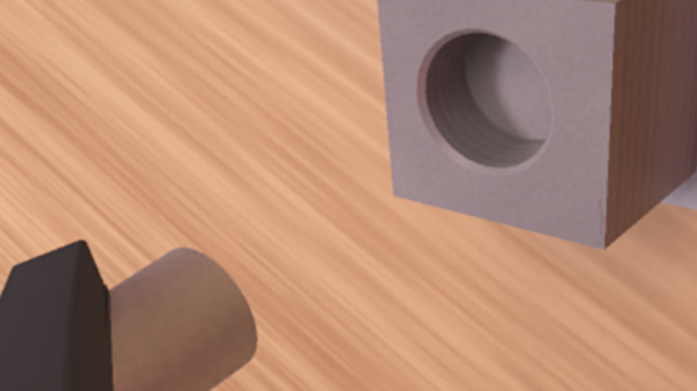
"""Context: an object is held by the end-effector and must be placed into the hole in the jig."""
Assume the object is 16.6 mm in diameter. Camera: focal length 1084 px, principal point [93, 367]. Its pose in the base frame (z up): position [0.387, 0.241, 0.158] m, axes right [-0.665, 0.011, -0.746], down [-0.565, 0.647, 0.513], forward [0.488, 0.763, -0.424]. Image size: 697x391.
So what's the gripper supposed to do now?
It's lined up and straight, so guide it straight in.

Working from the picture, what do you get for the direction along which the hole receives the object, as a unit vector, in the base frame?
[0.00, 0.00, -1.00]

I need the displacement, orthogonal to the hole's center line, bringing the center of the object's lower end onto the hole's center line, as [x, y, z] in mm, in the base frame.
[1.9, 0.4, 0.0]

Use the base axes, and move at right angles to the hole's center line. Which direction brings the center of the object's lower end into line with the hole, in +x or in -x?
+x
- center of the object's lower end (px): [206, 308]
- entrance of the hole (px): [482, 104]
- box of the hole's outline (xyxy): [421, 35, 547, 170]
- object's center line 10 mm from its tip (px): [146, 349]
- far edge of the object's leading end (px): [178, 327]
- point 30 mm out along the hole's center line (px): [349, 196]
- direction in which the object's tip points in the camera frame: [0.75, -0.51, 0.42]
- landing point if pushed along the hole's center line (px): [493, 108]
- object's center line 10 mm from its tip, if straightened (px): [147, 349]
